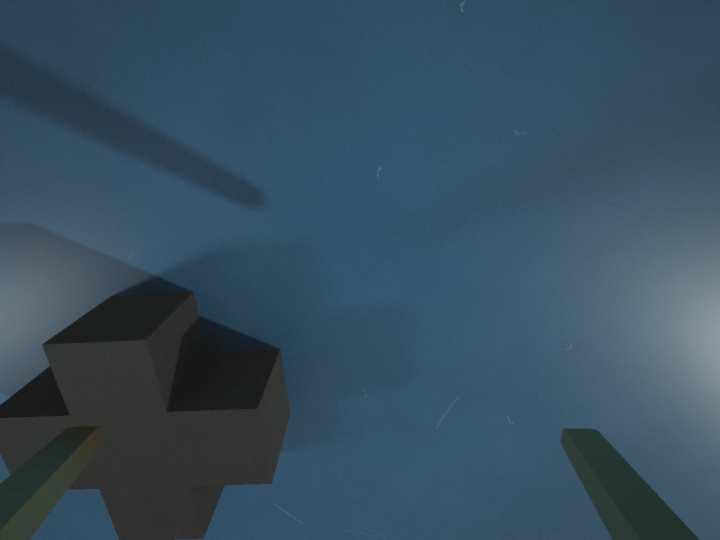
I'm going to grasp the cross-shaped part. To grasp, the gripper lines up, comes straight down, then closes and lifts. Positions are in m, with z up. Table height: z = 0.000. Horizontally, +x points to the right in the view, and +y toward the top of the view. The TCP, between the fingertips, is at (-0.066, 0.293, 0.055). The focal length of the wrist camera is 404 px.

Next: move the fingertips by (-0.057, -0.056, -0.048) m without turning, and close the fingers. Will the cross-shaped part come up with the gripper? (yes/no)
yes

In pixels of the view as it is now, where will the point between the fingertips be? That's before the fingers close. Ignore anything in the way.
(199, 454)

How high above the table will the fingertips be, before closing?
0.007 m
